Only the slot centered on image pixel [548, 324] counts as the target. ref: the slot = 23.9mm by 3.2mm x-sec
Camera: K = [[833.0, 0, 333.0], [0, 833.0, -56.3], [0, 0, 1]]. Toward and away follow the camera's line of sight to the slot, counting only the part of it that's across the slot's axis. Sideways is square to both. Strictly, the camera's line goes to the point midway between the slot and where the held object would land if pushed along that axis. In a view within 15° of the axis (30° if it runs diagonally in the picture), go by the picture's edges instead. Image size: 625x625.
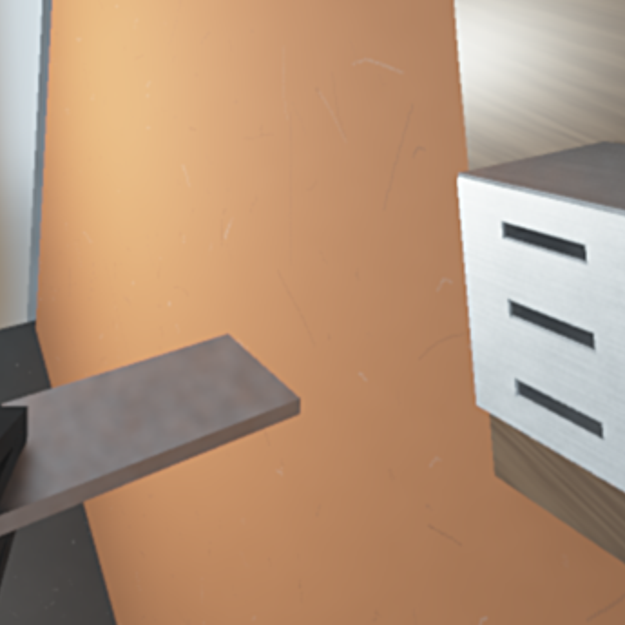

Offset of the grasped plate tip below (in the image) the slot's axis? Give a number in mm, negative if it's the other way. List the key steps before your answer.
Tip at [262, 370], slot at [548, 324]
Gap along the axis ≈ 65.2 mm
Pushed straight in, it lands at [543, 280]
Its miss has a component of 43.8 px up in the image
Scale that way ≈ 5.32 px/mm
Offset = 43.8 / 5.32 = 8.2 mm
Answer: -8.2
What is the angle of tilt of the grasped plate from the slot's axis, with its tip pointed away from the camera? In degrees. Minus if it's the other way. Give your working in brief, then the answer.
If it were straight, the grasped plate would be seen about 68° from end-on
It's seen about 62° from end-on
Its rear end leans 68 - 62 = 6° towards the camera, so its tip points away from the camera
Answer: 6
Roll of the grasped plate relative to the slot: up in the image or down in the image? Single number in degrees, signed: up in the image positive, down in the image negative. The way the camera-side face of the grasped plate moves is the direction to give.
-9
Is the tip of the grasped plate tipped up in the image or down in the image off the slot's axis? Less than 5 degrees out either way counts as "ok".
ok
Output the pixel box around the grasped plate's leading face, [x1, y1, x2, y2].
[228, 332, 301, 414]
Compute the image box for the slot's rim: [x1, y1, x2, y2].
[509, 301, 593, 351]
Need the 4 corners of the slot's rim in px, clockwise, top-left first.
[509, 301], [592, 334], [593, 351], [510, 315]
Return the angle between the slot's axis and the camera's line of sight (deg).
51 degrees
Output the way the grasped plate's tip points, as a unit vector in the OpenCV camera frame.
[0.80, 0.00, 0.60]
